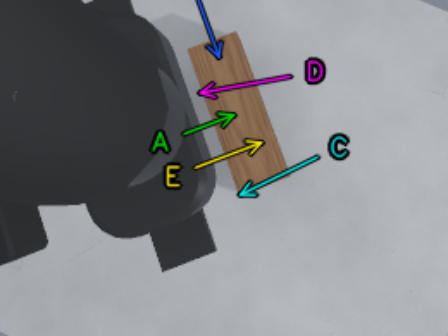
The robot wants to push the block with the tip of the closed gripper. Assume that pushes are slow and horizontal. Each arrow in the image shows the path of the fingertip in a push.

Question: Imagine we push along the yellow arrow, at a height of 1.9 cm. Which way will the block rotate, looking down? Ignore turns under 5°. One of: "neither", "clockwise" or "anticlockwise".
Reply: anticlockwise
